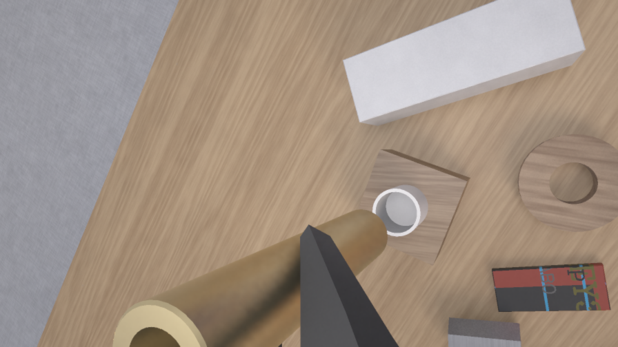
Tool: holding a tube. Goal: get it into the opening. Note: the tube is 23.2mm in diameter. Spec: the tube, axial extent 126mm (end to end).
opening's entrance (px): [395, 212]
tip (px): [362, 235]
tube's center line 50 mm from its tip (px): [319, 262]
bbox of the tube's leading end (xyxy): [337, 209, 387, 260]
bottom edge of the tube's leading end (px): [361, 260]
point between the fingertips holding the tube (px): [290, 268]
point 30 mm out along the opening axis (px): [383, 220]
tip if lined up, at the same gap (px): [365, 231]
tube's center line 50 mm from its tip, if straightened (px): [319, 262]
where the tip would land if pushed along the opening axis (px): [393, 215]

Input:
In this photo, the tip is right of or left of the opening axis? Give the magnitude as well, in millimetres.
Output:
left, 1.7 mm

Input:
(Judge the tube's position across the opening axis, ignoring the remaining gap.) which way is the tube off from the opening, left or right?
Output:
left

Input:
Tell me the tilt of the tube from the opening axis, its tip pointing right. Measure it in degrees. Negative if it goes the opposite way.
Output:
0.1

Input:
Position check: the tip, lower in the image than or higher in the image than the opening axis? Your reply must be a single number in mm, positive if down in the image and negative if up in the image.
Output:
1.8

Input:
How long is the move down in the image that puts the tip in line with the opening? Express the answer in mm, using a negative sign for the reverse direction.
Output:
-1.8
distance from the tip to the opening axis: 2.5 mm
